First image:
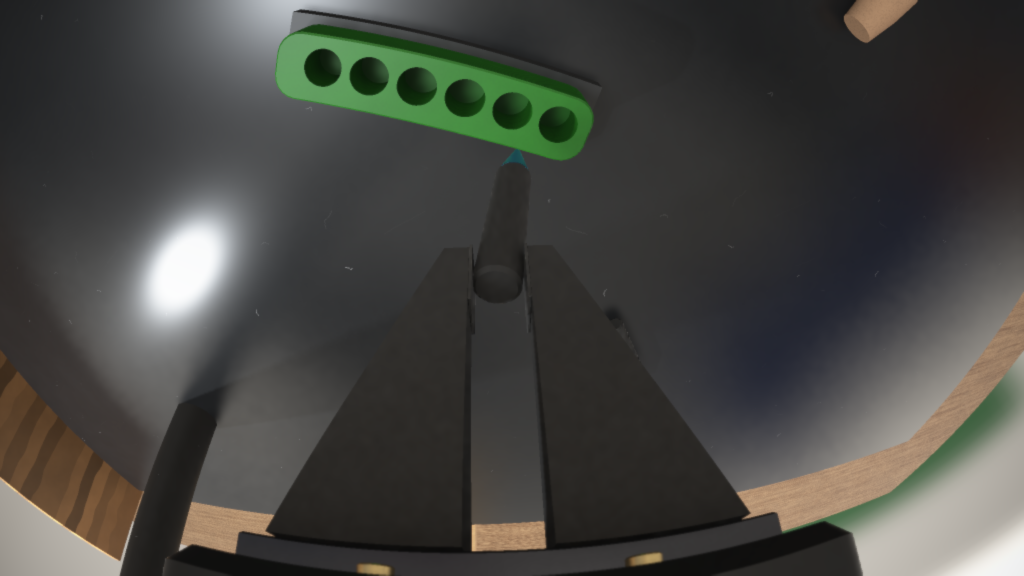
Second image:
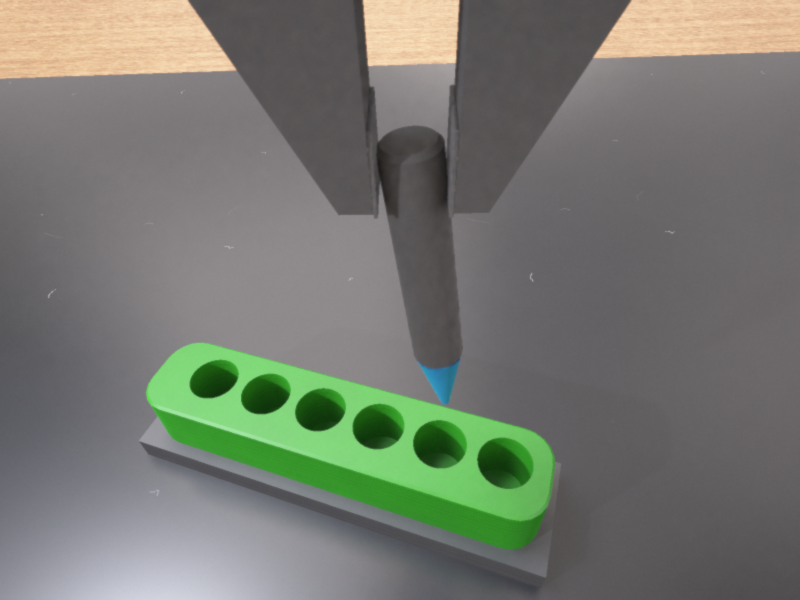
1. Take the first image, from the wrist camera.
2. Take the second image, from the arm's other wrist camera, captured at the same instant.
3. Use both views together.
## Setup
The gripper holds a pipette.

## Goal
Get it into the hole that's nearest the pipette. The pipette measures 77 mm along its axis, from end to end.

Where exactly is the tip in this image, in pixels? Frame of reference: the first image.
[517, 151]
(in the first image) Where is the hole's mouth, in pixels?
[512, 111]
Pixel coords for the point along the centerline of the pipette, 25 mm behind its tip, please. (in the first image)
[512, 182]
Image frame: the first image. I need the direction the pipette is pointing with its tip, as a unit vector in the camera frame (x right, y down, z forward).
[0.07, -0.65, 0.75]
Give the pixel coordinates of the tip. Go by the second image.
[445, 401]
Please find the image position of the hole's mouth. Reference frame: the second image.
[439, 443]
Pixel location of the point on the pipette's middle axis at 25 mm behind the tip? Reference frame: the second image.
[436, 340]
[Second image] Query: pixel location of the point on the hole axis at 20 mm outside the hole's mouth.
[441, 407]
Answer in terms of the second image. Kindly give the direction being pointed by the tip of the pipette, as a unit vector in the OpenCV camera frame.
[0.14, 0.70, 0.70]
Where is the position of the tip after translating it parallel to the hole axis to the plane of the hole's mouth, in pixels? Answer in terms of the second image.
[441, 459]
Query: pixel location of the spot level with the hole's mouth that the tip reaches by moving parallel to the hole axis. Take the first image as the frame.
[513, 123]
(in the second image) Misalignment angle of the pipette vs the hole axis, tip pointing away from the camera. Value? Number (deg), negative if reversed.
+1
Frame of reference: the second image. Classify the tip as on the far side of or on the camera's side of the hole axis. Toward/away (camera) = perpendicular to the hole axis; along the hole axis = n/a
camera's side
